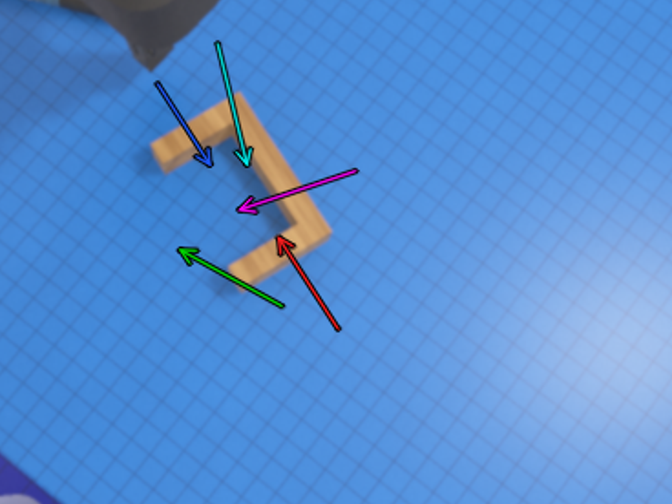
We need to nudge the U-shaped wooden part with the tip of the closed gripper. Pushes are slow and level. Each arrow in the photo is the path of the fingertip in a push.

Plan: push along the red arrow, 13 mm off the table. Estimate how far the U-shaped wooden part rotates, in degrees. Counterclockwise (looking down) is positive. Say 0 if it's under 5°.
0
